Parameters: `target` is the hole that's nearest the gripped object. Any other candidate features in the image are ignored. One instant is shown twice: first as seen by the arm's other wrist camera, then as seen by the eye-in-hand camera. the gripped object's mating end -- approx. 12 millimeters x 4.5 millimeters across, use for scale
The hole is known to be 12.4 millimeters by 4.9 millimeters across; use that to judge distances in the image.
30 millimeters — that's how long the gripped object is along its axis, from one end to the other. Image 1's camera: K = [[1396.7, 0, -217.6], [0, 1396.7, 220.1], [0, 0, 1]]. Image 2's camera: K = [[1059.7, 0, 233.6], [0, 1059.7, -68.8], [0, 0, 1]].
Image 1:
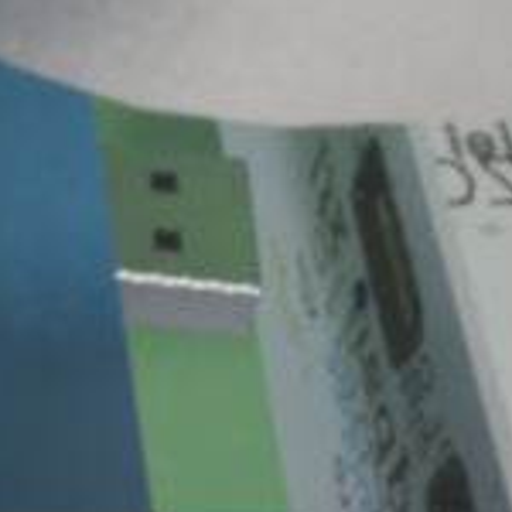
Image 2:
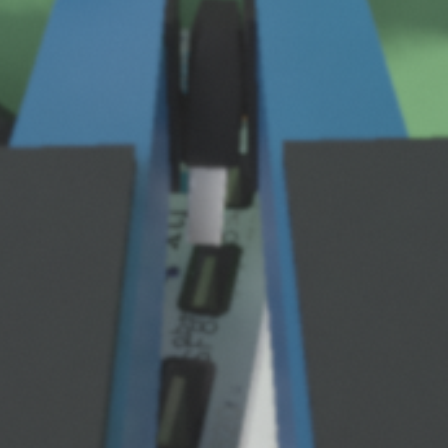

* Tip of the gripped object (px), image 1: [246, 244]
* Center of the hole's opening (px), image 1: [385, 252]
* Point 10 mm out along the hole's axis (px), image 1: [224, 256]
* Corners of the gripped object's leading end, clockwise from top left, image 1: [247, 156], [263, 290], [245, 336], [231, 202]
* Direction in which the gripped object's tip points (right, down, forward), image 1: [0.99, 0.11, -0.09]
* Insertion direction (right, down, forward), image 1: [1.00, -0.03, -0.09]
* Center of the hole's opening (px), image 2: [210, 276]
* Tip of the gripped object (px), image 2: [203, 220]
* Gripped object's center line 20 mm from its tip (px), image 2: [214, 85]
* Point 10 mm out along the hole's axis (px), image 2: [209, 217]
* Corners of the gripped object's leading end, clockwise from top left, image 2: [188, 195], [219, 197], [220, 246], [186, 244]
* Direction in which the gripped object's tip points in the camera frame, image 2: [-0.08, 0.96, 0.28]
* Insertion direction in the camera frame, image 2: [0.02, 0.92, 0.39]
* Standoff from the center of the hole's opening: 8 mm
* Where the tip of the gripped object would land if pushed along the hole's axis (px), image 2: [205, 268]
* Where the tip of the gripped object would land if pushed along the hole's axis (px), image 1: [375, 240]
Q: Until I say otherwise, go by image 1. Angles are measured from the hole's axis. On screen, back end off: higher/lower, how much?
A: Higher, 8°
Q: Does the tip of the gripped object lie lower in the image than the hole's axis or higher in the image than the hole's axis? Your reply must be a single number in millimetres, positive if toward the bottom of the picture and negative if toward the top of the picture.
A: -1
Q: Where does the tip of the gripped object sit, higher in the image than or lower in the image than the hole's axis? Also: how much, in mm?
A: 1 mm higher
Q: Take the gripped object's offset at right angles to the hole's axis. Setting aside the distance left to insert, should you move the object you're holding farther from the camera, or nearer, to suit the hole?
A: Nearer
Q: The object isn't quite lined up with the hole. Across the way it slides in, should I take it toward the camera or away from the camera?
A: toward
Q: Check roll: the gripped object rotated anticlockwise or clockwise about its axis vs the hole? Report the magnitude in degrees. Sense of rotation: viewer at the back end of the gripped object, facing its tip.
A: 10 degrees anticlockwise
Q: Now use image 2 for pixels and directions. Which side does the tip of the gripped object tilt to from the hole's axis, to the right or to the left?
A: Left
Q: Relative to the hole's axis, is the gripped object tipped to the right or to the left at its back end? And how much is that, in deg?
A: 6 degrees right
